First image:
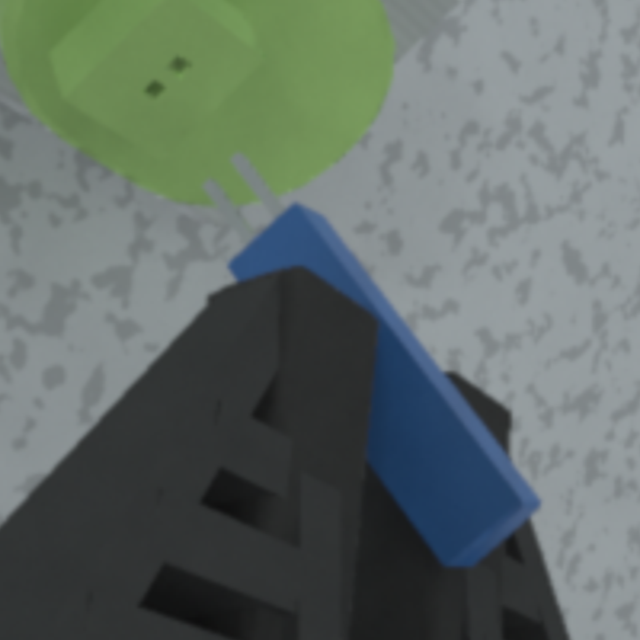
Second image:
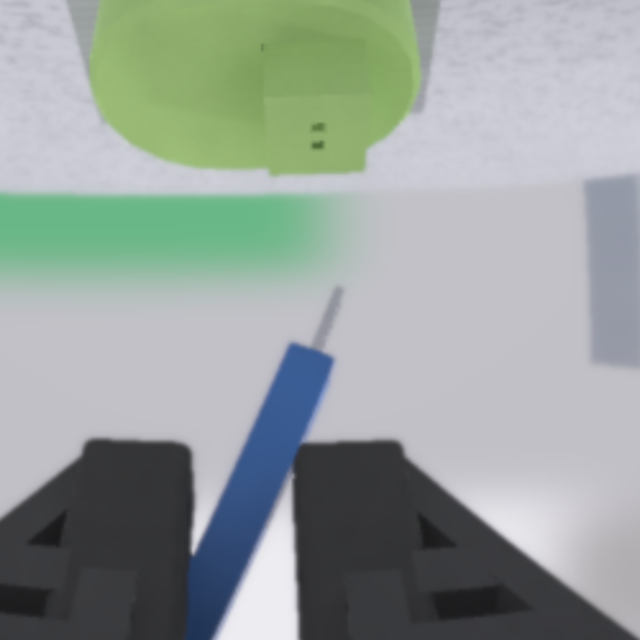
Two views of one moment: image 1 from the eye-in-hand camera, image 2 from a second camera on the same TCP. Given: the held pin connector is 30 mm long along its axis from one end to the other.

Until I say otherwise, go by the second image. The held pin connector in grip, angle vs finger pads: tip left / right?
right
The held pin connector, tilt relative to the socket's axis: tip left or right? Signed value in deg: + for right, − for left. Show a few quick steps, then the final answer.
Tip at (338, 295)
20 mm back along its center line: (237, 531)
If it were straight, that would be at (352, 548)
The difference has a component of 114.9 px left
At about 14.68 px/mm, that's 114.9 / 14.68 = 7.8 mm
Its back end leans asin(7.8 / 20) = 23° that way, so its tip points right
Answer: 23
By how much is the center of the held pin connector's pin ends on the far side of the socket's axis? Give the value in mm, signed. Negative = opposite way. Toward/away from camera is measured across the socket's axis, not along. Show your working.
The second image: tip at (338, 295), socket at (317, 137)
The first image: tip at (223, 170), socket at (167, 78)
Let g be the gap along the axis, d the offset away from the second image's camera, and s the offset to the right in the second image
s ≈ 0.9 mm
In the second image it looks 12.5 mm out along the axis: 0.8 g + 0.6 d = 12.5
In the first image it looks 6.5 mm out along the axis: 0.56 g - 0.45 d - 0.69 s = 6.5
Solving: g = 14.2 mm, d = 1.9 mm
Answer: 1.9
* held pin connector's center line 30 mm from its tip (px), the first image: (493, 532)
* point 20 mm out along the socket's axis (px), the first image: (237, 252)
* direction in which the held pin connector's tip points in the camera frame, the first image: [-0.61, -0.75, 0.25]
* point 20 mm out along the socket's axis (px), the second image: (329, 355)
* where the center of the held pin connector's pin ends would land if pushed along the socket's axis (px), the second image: (329, 149)
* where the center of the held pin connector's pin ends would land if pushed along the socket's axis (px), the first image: (173, 52)
